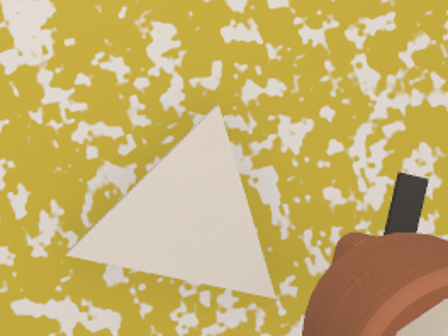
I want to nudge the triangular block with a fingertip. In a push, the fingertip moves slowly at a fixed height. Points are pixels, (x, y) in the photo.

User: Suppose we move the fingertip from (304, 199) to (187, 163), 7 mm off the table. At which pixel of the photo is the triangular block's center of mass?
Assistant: (186, 217)

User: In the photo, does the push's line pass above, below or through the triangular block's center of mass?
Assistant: Above it

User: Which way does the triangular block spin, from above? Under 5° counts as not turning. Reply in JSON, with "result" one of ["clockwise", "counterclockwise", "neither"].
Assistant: {"result": "counterclockwise"}
